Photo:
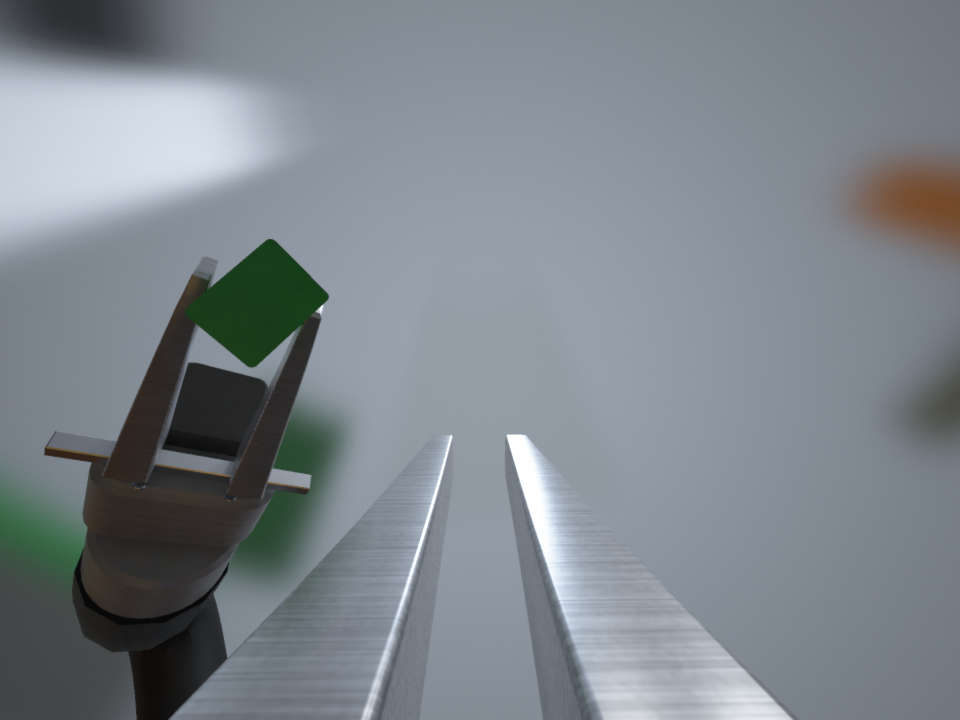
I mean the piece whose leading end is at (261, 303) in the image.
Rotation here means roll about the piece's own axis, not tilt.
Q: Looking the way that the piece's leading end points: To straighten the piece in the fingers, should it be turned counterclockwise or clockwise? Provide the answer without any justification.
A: Clockwise
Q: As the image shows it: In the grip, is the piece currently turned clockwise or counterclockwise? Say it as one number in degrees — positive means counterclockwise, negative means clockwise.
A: -26
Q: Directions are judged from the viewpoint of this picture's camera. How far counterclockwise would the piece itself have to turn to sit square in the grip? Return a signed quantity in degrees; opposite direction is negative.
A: 26
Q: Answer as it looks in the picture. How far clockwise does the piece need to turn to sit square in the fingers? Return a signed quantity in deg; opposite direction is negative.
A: -26
